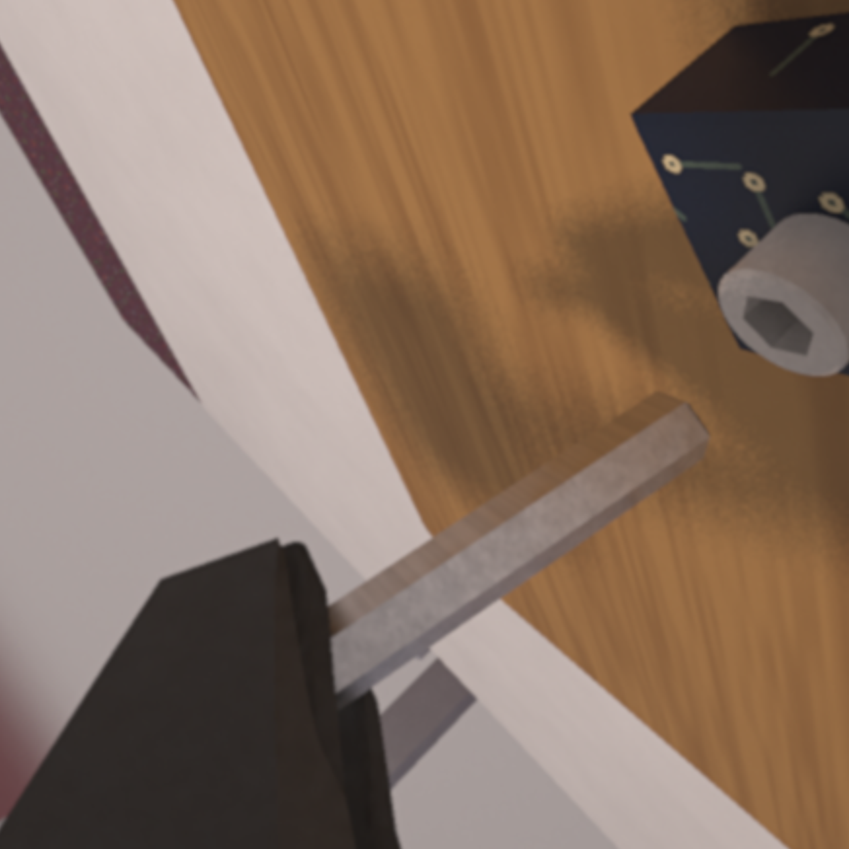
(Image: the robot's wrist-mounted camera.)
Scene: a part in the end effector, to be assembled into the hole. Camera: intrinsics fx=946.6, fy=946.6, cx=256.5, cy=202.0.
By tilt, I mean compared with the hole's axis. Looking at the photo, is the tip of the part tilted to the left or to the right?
To the right.

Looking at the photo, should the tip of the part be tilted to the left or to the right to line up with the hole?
To the left.

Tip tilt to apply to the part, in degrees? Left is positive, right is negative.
+9°

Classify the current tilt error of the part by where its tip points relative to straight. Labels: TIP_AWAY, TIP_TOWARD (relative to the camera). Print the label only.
TIP_AWAY
